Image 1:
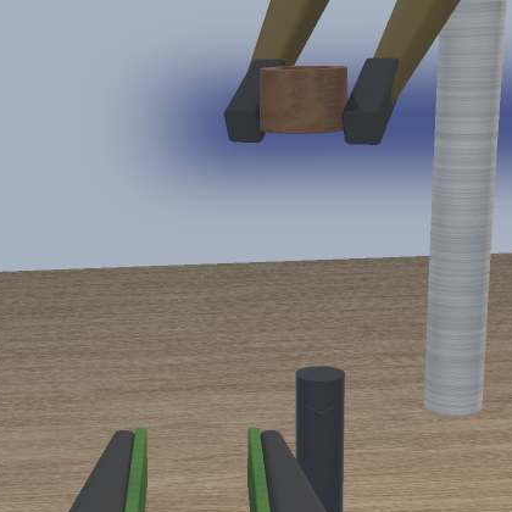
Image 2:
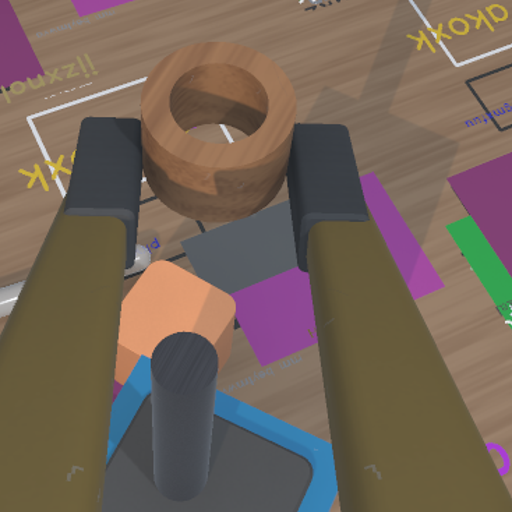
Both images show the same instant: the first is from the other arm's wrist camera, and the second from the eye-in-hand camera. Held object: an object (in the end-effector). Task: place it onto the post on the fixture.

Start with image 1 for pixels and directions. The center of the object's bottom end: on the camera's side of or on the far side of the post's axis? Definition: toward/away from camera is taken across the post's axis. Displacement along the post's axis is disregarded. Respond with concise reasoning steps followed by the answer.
Image 1: leading end at (303, 129), post at (320, 373)
Image 2: leading end at (215, 161), post at (184, 362)
Let g be the gap along the axis, d the offset away from image 1's camera, and s the offset to the right in image 1
s ≈ -4.0 mm
In image 1 it looks 52.1 mm out along the axis: 0.95 g + 0.31 d = 52.1
In image 2 it looks 25.5 mm out along the axis: 0.39 g - 0.88 d - 0.27 s = 25.5
Solving: g = 55.8 mm, d = -3.0 mm
Answer: Camera's side
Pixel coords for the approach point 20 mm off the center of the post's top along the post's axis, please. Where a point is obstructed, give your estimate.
(320, 289)
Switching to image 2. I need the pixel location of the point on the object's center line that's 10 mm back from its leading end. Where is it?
(218, 116)
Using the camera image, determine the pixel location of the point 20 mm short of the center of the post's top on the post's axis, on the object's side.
(186, 310)
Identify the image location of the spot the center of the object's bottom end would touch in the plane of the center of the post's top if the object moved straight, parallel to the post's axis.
(203, 341)
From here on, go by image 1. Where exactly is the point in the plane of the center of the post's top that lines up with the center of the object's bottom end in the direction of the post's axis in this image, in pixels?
(302, 377)
